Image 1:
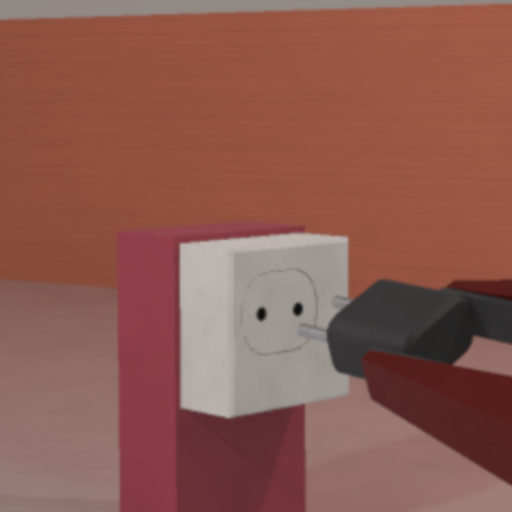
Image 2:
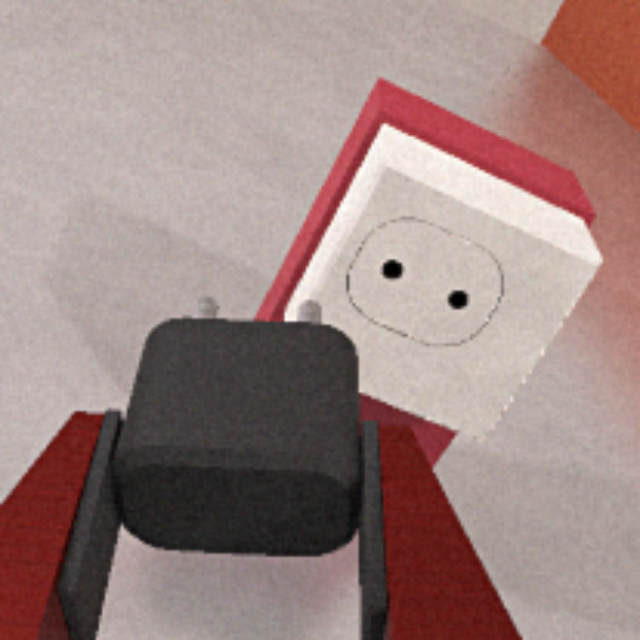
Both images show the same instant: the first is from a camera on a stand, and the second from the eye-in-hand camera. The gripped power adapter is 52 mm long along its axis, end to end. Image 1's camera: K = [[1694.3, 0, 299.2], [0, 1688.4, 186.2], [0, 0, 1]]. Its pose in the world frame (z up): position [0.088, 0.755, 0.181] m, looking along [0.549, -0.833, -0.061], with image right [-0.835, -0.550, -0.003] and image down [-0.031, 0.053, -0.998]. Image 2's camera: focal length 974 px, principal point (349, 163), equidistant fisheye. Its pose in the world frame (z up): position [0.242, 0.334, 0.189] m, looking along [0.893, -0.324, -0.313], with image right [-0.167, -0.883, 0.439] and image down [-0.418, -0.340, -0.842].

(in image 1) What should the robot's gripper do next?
Swing the gripped power adapter's tail end 4° toward the top of the picture and 6° nearer to the camera, pivoting on its tip. Roll it 24° clockwise, as seen from its tail end. Shift the gripped power adapter 0.0006 m toward the bottom of the picture and 0.0437 m further from the camera. Then guide it straight in.
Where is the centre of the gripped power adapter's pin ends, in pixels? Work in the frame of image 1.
(317, 315)
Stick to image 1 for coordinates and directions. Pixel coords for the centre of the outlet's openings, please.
(280, 311)
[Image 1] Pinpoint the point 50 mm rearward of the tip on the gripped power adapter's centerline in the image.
(438, 343)
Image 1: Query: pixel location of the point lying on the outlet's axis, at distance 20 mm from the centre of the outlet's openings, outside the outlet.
(317, 316)
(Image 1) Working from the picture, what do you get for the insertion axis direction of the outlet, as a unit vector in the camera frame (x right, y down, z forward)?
[-0.70, -0.04, 0.72]
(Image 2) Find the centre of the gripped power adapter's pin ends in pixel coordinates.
(258, 306)
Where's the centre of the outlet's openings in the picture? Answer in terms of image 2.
(425, 285)
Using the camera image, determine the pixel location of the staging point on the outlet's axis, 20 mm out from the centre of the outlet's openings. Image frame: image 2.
(429, 322)
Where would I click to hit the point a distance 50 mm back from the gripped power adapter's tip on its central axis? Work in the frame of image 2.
(236, 503)
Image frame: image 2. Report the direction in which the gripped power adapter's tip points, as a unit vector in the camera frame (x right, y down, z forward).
[-0.01, -0.45, 0.89]
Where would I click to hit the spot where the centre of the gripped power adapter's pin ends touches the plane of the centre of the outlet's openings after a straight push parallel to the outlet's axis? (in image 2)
(288, 184)
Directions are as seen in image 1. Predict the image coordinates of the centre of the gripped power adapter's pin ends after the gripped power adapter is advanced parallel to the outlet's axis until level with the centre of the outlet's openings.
(194, 298)
